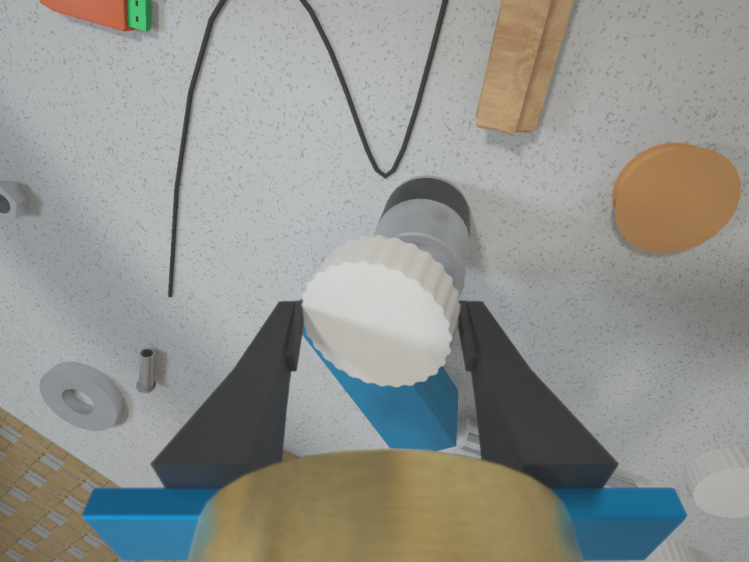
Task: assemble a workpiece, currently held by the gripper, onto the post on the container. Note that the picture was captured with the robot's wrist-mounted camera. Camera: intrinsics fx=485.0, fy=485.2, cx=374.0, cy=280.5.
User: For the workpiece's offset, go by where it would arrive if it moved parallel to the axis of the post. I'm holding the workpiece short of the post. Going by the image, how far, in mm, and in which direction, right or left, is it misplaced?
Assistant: 7.1 mm, left

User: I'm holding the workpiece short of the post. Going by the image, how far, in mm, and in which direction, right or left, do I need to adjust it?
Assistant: 7.1 mm, right

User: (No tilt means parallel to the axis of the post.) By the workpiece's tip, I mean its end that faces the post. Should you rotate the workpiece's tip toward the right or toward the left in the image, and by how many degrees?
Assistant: Toward the left, 6.9°

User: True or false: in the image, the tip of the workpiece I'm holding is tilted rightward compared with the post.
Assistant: True

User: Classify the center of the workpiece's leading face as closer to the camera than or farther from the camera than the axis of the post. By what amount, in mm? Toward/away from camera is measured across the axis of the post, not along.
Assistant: Closer, 14.7 mm

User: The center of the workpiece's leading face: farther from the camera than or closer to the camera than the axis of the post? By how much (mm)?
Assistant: Closer, 14.7 mm

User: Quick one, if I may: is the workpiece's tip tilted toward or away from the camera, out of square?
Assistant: Toward

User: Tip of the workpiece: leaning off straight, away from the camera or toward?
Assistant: Toward

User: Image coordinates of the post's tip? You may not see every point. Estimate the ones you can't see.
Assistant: x=413, y=278

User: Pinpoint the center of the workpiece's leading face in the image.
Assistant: x=387, y=300

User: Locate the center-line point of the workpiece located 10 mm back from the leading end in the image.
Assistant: x=377, y=320

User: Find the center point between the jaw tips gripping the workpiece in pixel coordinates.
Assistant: x=380, y=307

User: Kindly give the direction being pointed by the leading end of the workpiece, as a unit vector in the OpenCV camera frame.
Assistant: [0.30, -0.55, 0.78]

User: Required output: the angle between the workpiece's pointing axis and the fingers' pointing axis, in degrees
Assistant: 18.8°

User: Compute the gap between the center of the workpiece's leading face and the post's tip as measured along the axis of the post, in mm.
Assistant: 41.0 mm

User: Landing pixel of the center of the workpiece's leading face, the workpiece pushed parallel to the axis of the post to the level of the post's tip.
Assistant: x=403, y=241

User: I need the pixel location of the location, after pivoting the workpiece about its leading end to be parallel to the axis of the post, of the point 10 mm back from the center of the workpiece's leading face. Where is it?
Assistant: x=382, y=318

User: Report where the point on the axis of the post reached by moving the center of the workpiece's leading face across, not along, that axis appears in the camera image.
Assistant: x=400, y=342
